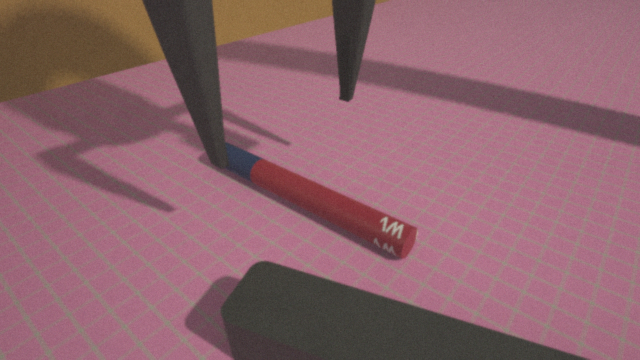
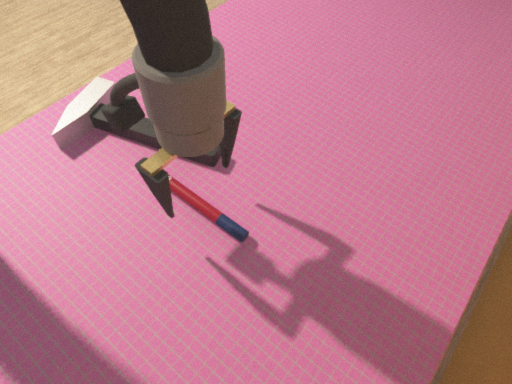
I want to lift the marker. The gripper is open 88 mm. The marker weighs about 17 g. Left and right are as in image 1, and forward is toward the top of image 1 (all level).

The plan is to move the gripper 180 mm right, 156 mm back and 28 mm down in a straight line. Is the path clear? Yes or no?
No
